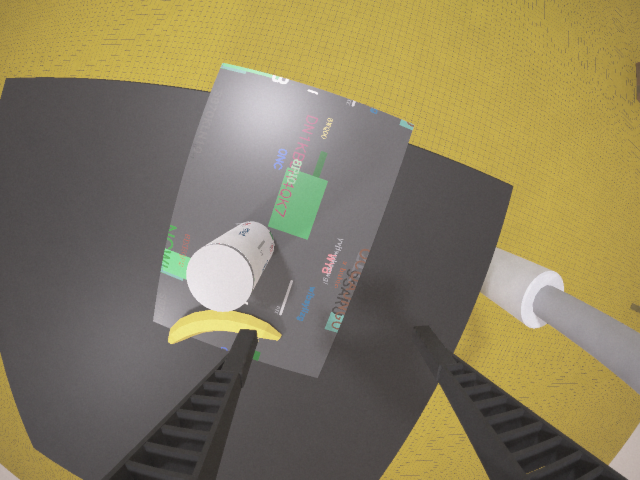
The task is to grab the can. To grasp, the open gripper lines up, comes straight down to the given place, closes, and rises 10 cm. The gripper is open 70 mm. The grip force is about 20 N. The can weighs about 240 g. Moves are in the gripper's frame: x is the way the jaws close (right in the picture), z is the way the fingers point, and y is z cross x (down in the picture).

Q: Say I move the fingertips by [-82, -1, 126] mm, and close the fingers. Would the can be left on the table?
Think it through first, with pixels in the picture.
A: Open fingertips: [191, 261] and [269, 262]
Their height above the table: 99 mm
Way in: clear.
The fingers overlap it by 35 mm from their tips.
Width at the pads: 52 mm
Once gripped, the pads press on it about 5° from head-on.
Weight: about 240 g
Center of mass: [238, 257], 4 mm horizontally from the middle of where it's gripped
The pads can hold that.
Answer: No
